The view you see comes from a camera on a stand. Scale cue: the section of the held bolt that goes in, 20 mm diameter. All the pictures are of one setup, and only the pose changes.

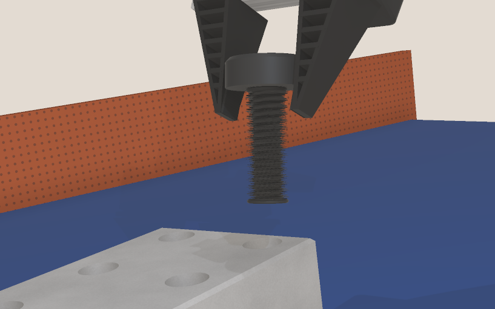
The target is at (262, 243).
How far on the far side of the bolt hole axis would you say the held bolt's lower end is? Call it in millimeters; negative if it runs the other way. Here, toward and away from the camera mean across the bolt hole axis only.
-29.3

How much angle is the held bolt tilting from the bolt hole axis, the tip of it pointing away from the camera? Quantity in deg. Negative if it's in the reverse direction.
-9
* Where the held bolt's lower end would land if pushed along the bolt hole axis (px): (274, 258)

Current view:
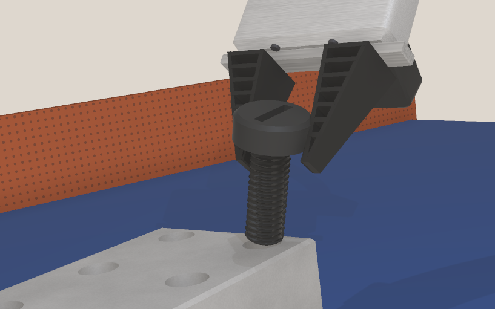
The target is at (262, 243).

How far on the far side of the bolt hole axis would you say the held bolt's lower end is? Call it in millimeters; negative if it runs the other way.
1.9

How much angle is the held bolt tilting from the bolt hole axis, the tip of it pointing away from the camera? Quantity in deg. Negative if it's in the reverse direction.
16
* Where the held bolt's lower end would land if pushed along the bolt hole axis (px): (265, 241)

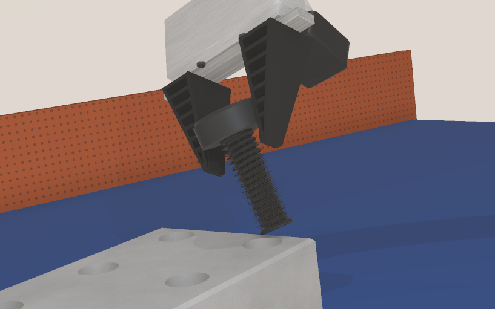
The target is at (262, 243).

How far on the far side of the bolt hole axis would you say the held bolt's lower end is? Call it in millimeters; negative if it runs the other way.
12.8

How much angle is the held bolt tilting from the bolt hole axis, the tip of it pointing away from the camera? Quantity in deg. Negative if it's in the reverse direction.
-13
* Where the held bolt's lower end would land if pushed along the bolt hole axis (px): (277, 234)
